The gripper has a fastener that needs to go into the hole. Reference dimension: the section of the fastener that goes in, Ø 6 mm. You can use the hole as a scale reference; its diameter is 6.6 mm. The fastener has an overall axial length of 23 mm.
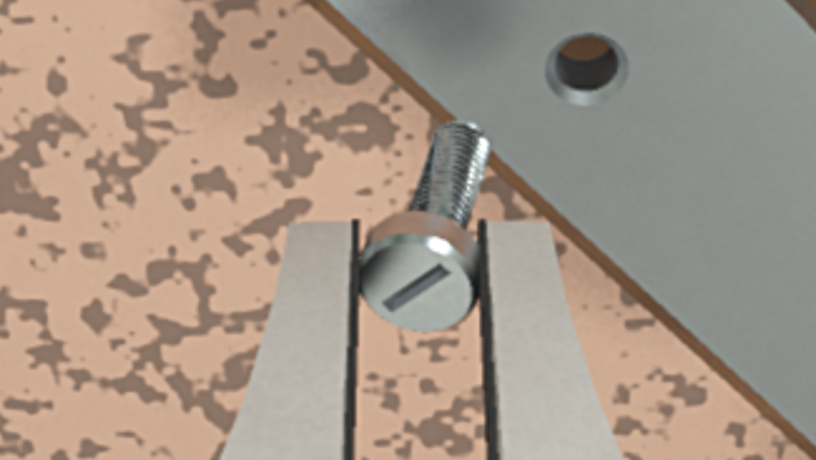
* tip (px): x=462, y=143
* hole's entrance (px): x=586, y=69
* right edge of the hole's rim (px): x=619, y=68
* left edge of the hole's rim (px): x=554, y=70
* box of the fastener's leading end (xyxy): [433, 119, 490, 167]
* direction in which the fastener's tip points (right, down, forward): [0.20, -0.60, 0.77]
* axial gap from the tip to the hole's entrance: 10.3 mm
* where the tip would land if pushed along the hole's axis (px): x=462, y=88
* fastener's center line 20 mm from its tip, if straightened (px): x=460, y=266
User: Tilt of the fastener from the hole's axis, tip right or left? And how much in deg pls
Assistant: right, 10 deg
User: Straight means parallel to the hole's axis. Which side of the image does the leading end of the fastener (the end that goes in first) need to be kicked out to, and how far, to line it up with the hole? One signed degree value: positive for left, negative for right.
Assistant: 10°
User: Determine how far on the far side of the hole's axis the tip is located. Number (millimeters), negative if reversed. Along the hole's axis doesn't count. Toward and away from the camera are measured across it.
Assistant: 1.6
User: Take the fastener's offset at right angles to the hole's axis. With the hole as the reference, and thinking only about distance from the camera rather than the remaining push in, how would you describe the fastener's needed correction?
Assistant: Closer to the camera
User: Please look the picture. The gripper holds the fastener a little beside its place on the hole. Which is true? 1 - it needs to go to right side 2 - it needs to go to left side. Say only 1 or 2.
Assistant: 1
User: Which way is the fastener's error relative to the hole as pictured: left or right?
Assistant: Left
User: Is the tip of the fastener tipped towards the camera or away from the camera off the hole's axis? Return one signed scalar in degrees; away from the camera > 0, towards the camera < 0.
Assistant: -1
